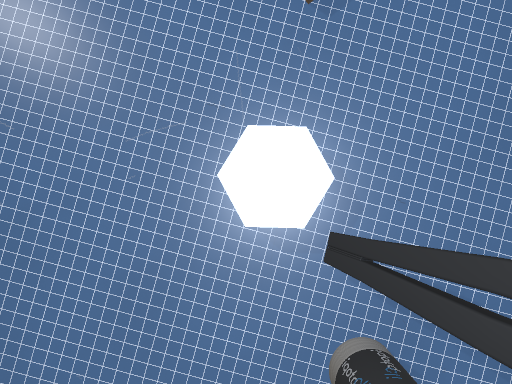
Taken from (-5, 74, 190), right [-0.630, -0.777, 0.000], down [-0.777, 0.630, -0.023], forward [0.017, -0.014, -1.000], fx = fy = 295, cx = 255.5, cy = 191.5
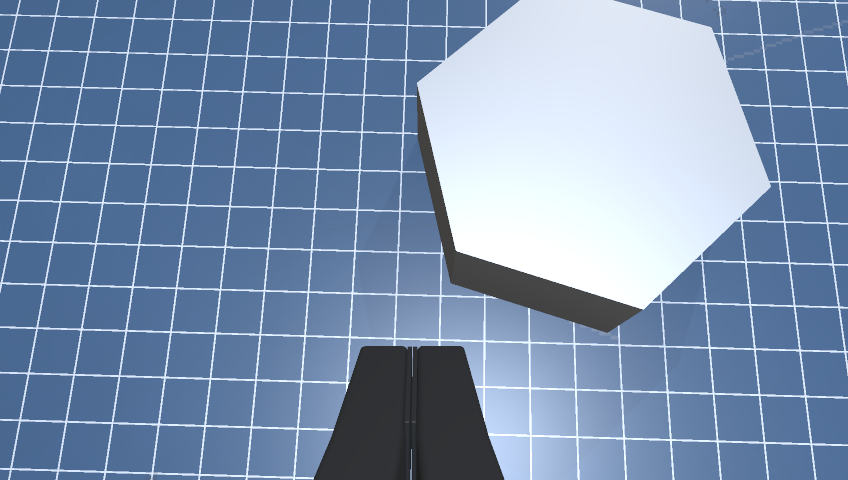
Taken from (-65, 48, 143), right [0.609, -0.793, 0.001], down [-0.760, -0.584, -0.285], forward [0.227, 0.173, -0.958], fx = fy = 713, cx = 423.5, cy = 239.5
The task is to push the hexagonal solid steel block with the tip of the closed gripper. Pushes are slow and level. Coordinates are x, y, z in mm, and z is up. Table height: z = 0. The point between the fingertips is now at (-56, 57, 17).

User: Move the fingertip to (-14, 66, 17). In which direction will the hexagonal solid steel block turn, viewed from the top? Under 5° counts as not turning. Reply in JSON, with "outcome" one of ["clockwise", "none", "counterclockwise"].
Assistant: {"outcome": "clockwise"}
